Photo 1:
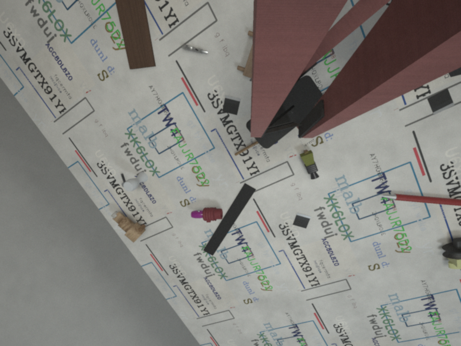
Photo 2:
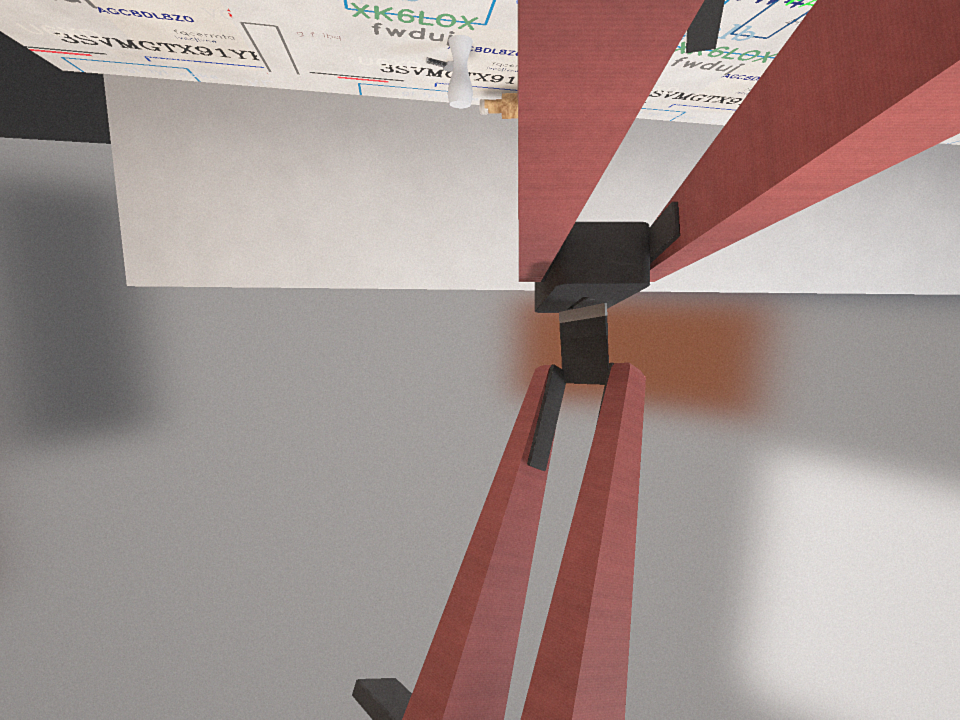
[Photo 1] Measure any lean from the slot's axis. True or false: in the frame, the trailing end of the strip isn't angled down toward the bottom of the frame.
False

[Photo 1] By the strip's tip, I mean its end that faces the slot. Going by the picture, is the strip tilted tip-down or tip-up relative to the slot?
tip-up

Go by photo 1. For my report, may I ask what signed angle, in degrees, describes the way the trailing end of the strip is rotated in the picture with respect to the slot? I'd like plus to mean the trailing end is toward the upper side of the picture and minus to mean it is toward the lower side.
-3.2°

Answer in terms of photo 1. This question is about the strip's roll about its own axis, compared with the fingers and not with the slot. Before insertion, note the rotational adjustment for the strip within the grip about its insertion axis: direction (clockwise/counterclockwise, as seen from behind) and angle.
Clockwise, 15.0°

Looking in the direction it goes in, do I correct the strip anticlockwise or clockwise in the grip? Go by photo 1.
clockwise

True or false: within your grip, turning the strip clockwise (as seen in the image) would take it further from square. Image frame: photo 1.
False

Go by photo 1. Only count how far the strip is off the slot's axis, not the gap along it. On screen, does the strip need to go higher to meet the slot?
Yes

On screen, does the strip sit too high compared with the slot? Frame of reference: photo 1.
No

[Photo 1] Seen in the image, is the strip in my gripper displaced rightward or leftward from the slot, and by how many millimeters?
Leftward, 3.5 mm

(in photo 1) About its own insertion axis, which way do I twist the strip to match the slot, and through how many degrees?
Counterclockwise, through 25.2 degrees.
